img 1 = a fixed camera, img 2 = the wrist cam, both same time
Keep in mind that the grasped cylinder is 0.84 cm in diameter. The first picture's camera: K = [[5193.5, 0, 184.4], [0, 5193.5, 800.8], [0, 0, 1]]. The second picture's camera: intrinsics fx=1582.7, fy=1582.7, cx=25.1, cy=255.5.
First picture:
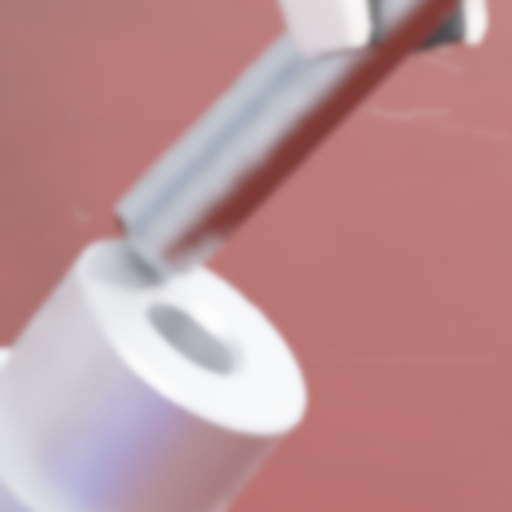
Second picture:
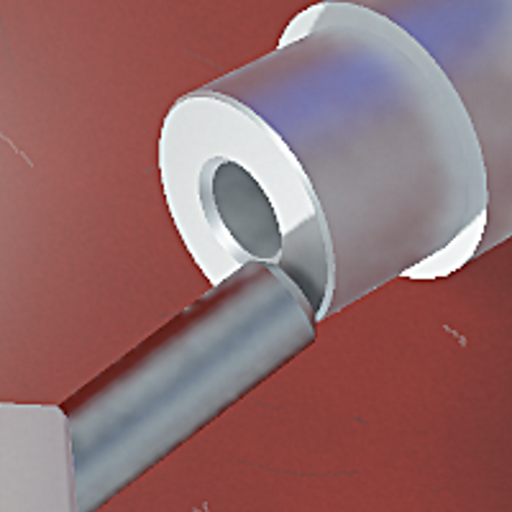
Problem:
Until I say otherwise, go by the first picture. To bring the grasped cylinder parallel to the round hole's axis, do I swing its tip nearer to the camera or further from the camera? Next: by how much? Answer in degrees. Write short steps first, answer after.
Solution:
If it were straight, the grasped cylinder would be seen about 65° from end-on
It's seen about 82° from end-on
Its tail end leans 82 - 65 = 17° further from the camera, so its tip points nearer to the camera
So: 17 degrees further

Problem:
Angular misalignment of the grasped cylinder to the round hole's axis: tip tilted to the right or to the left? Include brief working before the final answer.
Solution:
Tip at (144, 250)
20 mm back along its center line: (317, 74)
If it were straight, that would be at (284, 69)
The difference has a component of 29.1 px to the right
At about 12.6 px/mm, that's 29.1 / 12.6 = 2.3 mm
Its tail end leans asin(2.3 / 20) = 7° that way, so its tip points to the left
So: left

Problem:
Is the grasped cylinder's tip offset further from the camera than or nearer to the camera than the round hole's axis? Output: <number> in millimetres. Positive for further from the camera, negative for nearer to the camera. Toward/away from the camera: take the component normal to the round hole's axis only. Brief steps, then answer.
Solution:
The first picture: tip at (144, 250), round hole at (195, 332)
The second picture: tip at (291, 293), round hole at (239, 215)
Let g be the gap along the axis, d the offset away from the first picture's camera, and s the offset to the right in the first picture
s ≈ -7.3 mm
In the first picture it looks 2.6 mm out along the axis: 0.9 g + 0.43 d = 2.6
In the second picture it looks 7.5 mm across the axis (down is positive): 0.77 d - 0.64 s = 7.5
Solving: g = 1.1 mm, d = 3.7 mm
So: 3.7
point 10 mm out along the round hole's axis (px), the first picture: (265, 243)
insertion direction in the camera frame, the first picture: [-0.56, 0.66, 0.50]
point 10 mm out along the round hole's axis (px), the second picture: (143, 266)
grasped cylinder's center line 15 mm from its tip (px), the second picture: (144, 406)
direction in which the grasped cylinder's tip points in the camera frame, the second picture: [0.80, -0.59, 0.13]
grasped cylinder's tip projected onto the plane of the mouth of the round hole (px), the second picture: (301, 287)
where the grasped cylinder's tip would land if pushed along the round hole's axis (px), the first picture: (136, 260)
